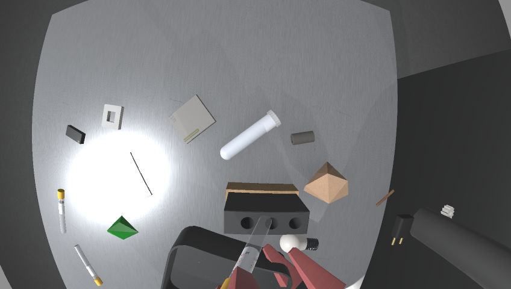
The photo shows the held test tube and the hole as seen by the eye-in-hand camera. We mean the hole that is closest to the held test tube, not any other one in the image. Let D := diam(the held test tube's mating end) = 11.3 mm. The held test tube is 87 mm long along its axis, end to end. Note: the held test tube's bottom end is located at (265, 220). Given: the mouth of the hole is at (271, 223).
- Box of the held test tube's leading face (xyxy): [259, 215, 271, 225]
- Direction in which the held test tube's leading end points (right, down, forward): [0.27, -0.21, 0.94]
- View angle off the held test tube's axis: 36 degrees
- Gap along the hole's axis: 1.9 mm
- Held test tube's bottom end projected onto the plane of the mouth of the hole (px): (265, 219)
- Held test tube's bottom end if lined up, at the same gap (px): (272, 224)
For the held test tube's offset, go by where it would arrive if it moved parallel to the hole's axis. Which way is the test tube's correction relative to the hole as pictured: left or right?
Right
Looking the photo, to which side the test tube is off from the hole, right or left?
Left
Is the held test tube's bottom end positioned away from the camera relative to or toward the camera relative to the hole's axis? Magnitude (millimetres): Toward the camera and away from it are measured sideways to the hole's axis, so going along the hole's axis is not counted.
Toward, 5.5 mm
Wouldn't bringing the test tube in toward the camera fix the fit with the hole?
No
